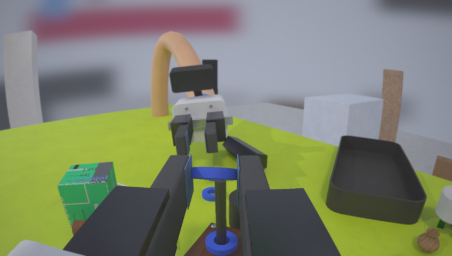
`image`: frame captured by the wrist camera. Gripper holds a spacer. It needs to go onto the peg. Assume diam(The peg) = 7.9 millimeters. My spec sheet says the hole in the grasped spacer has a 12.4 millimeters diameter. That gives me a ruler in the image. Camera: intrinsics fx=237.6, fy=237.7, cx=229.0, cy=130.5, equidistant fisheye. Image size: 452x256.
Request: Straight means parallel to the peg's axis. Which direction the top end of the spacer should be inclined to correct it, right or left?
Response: It should be inclined to the left.
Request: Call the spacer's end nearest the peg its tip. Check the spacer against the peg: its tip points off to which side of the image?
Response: Left
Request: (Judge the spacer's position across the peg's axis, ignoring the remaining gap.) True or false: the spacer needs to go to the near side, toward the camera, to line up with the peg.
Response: False
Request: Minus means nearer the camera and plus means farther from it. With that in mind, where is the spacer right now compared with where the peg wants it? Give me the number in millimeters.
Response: -28 mm
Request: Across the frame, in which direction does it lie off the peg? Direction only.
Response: left
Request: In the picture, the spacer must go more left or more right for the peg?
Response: More right
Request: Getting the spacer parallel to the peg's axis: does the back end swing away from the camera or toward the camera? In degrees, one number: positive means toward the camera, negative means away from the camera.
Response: 28
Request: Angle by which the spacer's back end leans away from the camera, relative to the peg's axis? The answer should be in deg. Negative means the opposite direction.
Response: 28
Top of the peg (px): [220, 180]
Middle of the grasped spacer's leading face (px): [213, 179]
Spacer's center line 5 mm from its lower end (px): [214, 170]
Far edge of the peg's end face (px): [220, 177]
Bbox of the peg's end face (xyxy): [214, 177, 226, 182]
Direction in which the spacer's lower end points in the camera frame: [-0.03, 0.97, -0.23]
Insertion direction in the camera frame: [0.00, 0.97, 0.26]
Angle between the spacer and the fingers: 119°
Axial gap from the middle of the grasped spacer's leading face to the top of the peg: 15 mm
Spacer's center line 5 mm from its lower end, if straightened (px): [213, 171]
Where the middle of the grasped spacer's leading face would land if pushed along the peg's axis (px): [214, 202]
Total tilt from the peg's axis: 29°
